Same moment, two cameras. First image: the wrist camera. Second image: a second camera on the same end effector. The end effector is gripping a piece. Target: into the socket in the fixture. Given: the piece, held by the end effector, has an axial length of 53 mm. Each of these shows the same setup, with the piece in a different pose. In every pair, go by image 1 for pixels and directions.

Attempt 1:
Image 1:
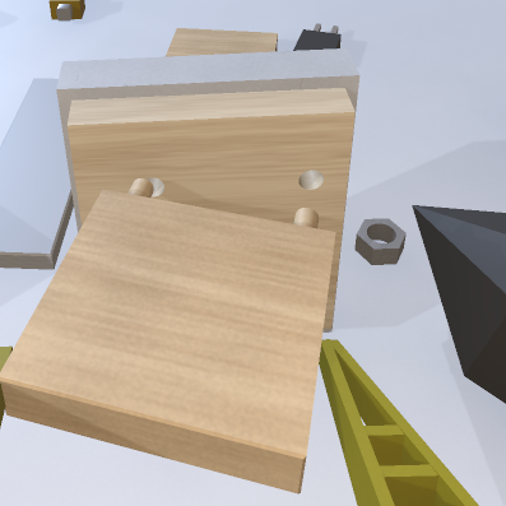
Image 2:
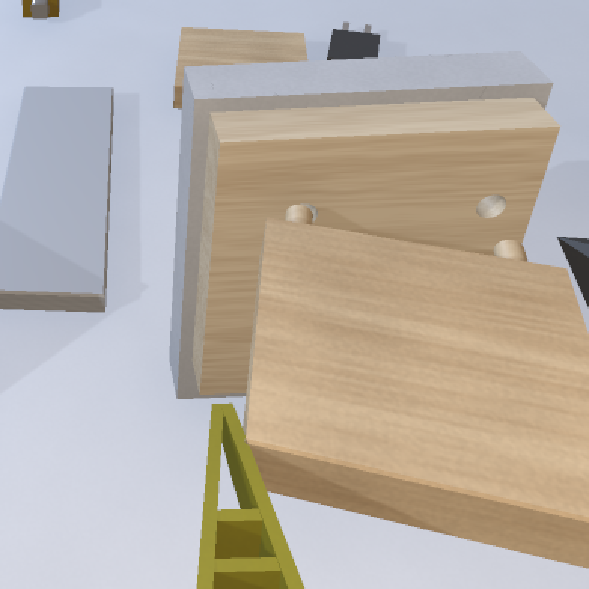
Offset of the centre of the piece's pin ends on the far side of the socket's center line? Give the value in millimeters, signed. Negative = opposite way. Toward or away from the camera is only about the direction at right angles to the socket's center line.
-2
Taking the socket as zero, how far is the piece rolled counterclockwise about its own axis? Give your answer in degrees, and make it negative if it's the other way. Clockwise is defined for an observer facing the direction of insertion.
-2.1
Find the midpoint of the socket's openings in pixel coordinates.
(231, 183)
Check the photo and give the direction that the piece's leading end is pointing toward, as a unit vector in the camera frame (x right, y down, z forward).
[0.27, -0.51, 0.82]

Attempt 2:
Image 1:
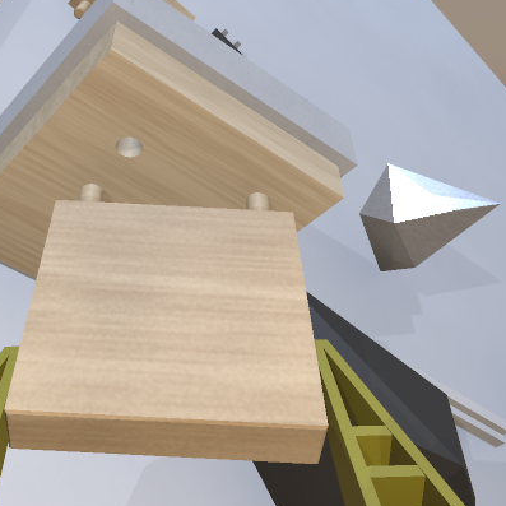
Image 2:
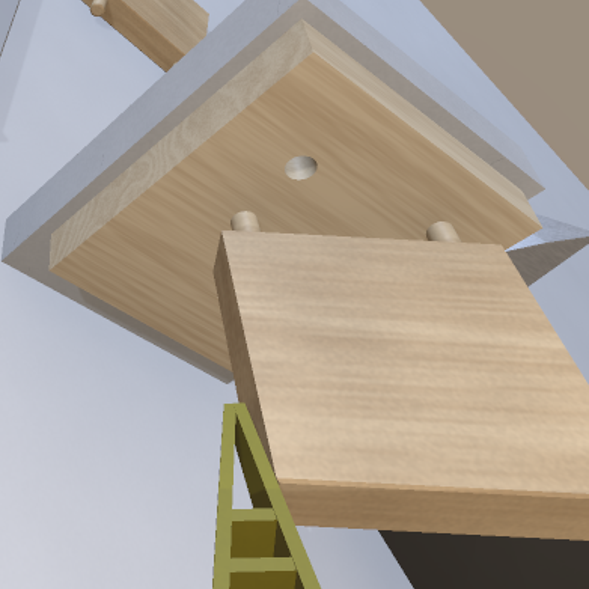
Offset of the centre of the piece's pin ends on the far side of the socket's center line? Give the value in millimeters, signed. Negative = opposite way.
2
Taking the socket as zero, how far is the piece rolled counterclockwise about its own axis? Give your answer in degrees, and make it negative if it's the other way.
35.2
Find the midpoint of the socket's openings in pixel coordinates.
(196, 187)
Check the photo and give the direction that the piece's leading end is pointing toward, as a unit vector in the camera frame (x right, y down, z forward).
[0.03, -0.53, 0.85]

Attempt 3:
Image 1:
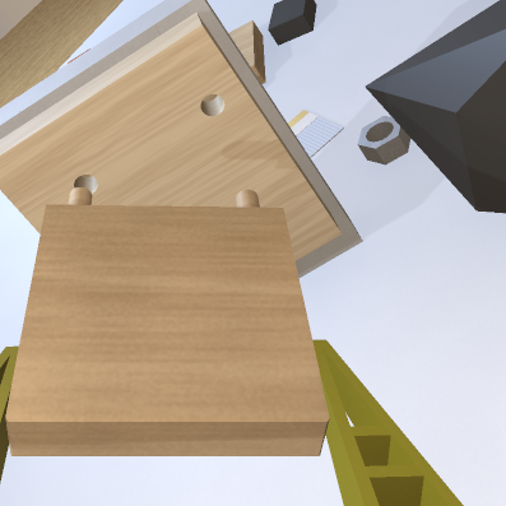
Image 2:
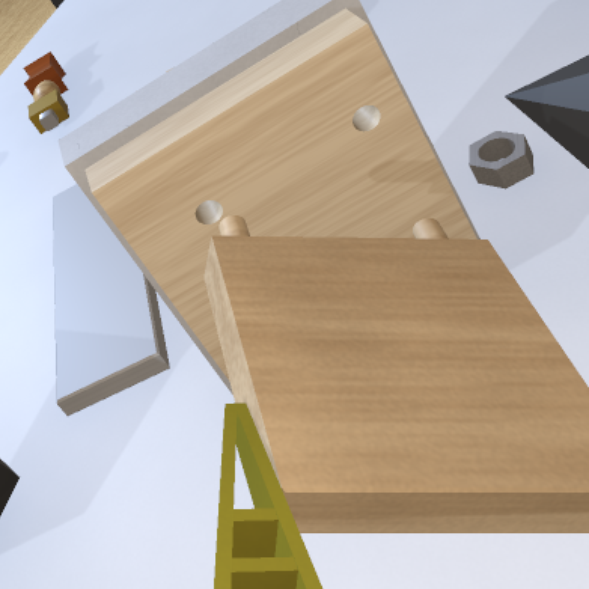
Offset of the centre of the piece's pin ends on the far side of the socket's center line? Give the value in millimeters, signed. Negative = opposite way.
4
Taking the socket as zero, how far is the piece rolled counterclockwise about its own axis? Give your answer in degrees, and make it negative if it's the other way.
-34.5
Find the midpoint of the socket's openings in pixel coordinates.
(148, 145)
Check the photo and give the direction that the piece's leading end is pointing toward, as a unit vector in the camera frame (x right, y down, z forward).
[-0.02, -0.53, 0.85]

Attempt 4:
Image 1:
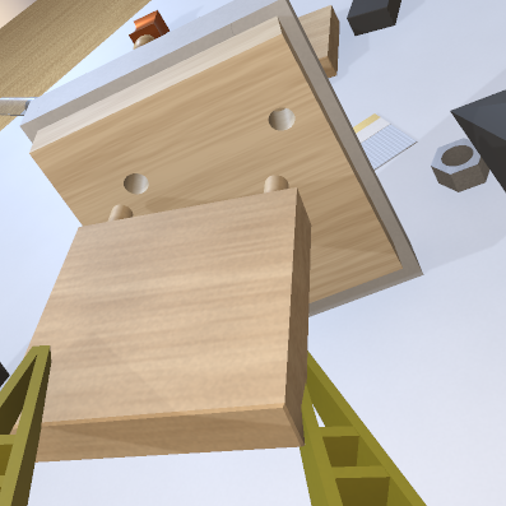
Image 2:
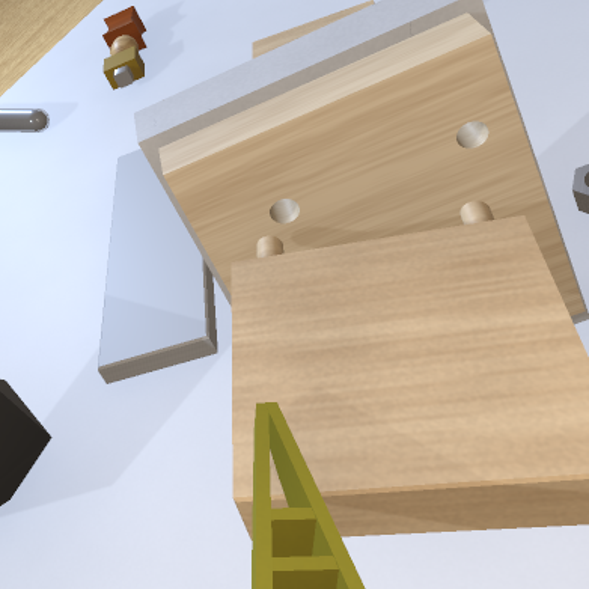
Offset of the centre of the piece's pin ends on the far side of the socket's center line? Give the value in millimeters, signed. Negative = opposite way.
7
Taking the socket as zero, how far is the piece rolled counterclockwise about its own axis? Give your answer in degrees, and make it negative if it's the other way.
-7.5
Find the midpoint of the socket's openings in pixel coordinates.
(206, 152)
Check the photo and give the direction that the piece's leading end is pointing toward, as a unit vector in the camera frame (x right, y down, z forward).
[0.18, -0.52, 0.83]

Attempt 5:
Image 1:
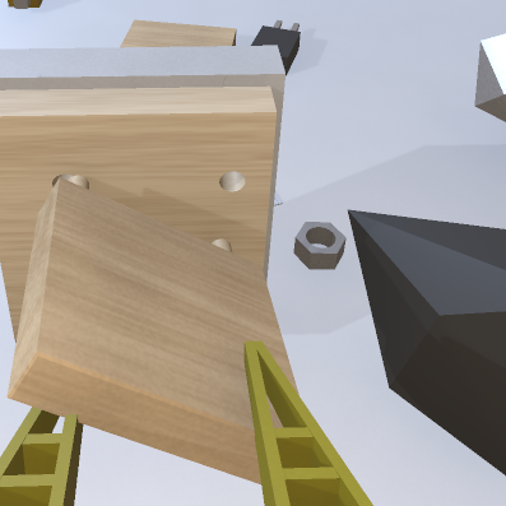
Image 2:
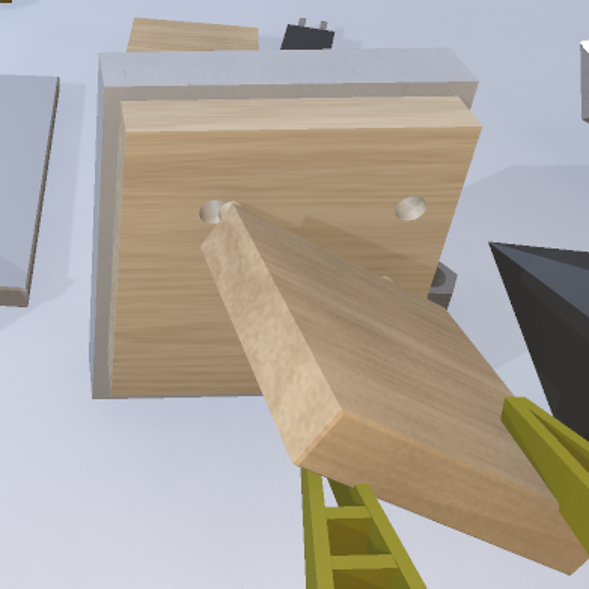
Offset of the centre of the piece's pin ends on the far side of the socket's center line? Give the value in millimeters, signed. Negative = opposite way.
8
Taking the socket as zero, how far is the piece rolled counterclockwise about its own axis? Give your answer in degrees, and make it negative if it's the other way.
-30.8
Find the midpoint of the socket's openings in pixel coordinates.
(149, 183)
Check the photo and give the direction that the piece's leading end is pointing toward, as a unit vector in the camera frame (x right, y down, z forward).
[-0.08, -0.41, 0.91]
